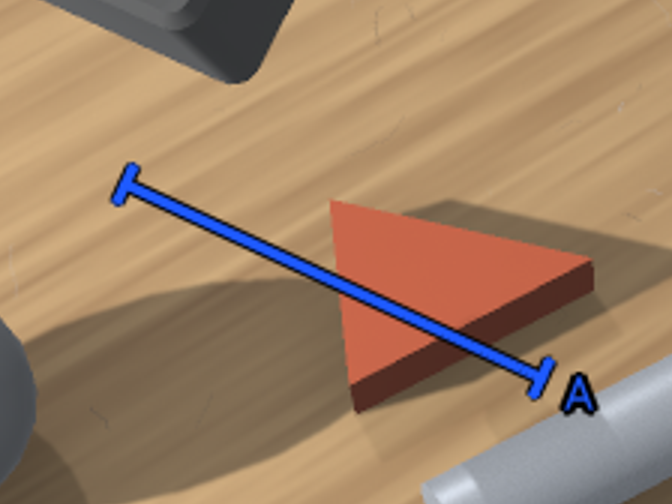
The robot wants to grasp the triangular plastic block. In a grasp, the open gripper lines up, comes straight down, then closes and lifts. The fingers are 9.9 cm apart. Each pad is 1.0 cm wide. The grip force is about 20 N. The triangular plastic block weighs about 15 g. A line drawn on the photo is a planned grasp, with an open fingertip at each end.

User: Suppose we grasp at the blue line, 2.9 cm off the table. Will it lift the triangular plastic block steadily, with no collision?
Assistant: No.
